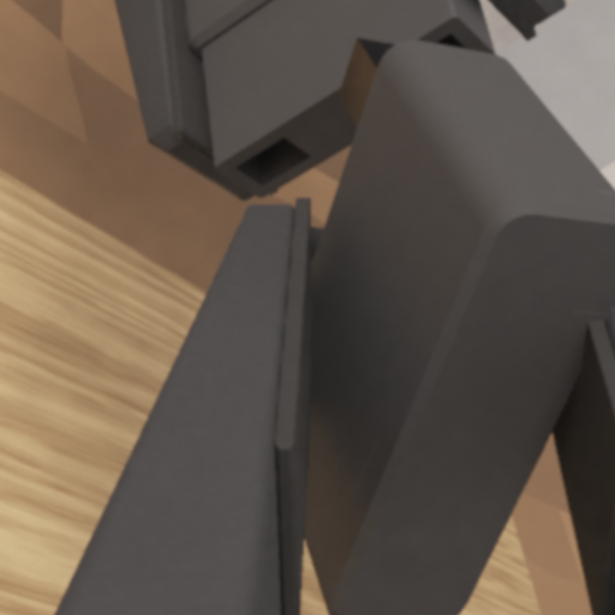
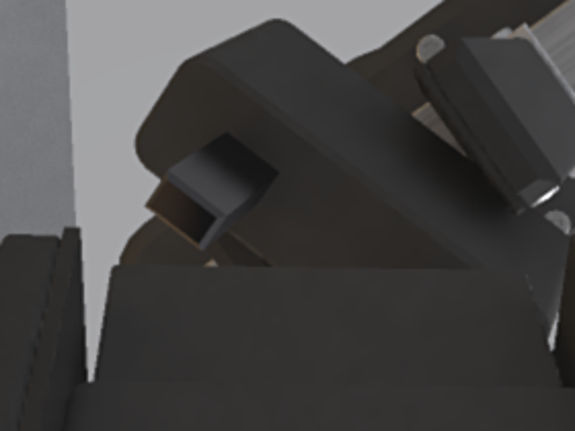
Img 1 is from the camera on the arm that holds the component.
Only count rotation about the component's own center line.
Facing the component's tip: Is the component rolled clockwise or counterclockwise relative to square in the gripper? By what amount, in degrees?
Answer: counterclockwise, 17 deg
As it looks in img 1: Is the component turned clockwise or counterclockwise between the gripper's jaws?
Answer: clockwise
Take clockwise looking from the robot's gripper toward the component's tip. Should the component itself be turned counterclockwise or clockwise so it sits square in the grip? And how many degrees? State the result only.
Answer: counterclockwise, 17 deg
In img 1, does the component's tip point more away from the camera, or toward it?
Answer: away
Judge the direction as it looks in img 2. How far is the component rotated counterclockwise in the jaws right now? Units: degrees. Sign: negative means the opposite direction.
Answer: 17
